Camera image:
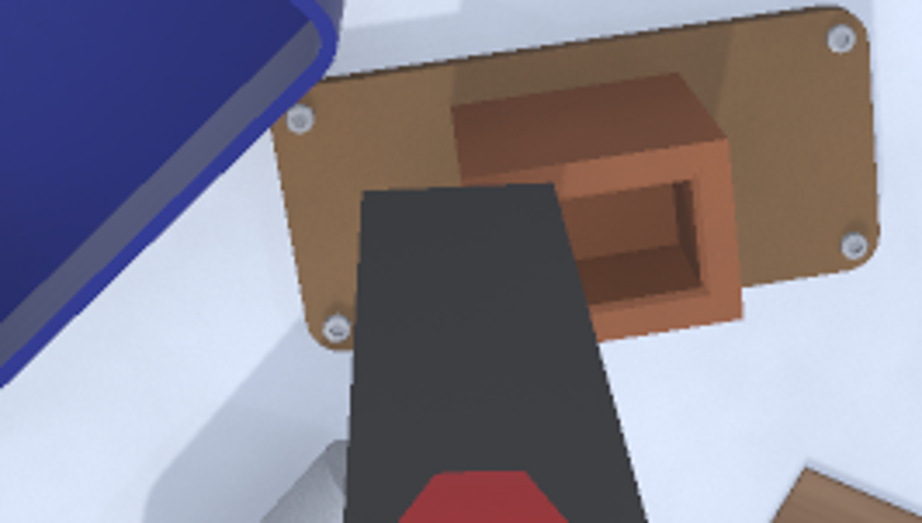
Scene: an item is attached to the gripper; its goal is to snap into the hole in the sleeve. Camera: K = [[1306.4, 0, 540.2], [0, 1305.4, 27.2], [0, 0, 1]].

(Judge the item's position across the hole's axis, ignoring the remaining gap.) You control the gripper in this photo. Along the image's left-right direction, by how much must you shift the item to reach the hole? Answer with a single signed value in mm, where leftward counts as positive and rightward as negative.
-21.1 mm
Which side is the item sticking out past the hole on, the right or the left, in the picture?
left
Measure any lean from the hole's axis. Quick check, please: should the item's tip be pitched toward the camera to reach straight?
No
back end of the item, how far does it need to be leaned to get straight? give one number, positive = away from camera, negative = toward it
-3°
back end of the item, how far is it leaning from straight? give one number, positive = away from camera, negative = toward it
+3°
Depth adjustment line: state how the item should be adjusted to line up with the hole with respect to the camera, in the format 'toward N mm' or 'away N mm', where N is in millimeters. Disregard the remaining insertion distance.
away 10.4 mm
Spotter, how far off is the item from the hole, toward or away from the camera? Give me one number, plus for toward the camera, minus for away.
+10.4 mm
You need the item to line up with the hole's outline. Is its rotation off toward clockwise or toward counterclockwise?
It's off toward clockwise.
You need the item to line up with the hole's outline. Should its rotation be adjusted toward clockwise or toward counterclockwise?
It should be adjusted toward counterclockwise.
